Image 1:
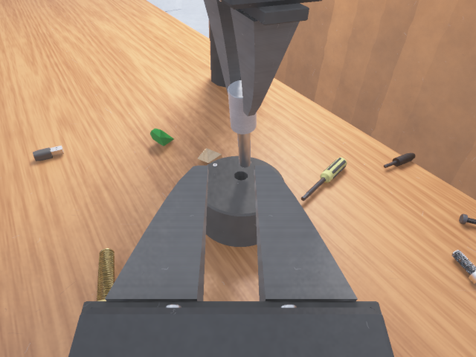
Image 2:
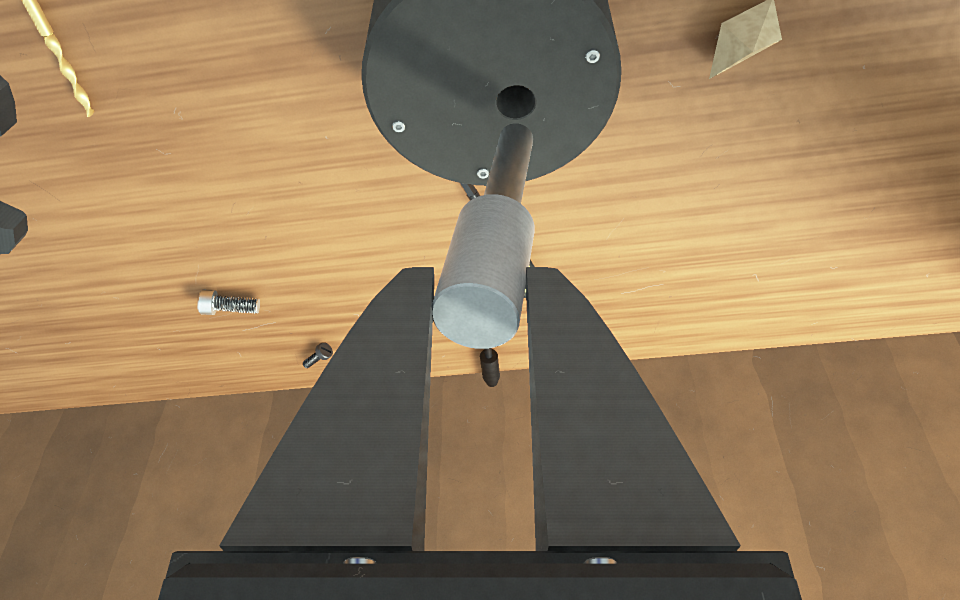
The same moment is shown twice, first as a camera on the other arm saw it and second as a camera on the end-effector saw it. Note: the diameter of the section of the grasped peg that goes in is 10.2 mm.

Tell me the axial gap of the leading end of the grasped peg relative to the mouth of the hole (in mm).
12.7 mm
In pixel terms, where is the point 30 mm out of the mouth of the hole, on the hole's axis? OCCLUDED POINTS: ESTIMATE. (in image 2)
(519, 166)
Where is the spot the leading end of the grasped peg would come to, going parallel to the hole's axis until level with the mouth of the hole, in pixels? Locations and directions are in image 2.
(515, 112)
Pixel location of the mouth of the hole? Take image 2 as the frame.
(515, 102)
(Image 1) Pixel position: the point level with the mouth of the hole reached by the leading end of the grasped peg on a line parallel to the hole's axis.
(244, 174)
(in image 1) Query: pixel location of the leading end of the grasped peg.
(245, 163)
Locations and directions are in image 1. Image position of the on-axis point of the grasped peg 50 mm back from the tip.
(243, 120)
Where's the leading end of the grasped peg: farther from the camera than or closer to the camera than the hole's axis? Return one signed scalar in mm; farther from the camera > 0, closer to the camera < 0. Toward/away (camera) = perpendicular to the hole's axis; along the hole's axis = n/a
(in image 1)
+1.5
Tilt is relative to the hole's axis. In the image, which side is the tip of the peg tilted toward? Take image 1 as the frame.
Right
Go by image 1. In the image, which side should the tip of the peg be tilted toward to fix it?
Left
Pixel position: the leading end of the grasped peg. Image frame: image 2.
(516, 137)
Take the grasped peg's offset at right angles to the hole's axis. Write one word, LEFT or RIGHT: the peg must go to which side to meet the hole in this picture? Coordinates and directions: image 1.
LEFT
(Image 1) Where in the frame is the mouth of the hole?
(240, 175)
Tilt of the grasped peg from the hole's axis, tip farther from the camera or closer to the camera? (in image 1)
Farther
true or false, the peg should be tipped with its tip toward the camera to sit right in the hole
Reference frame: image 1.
true
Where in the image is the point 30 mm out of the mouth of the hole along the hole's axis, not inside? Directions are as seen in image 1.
(242, 148)
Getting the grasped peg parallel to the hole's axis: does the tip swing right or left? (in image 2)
Left
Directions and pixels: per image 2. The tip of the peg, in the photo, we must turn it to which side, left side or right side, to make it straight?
left
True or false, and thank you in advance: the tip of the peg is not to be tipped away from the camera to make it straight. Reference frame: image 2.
True
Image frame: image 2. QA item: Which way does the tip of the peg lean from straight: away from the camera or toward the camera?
The tip leans 9° away from the camera.
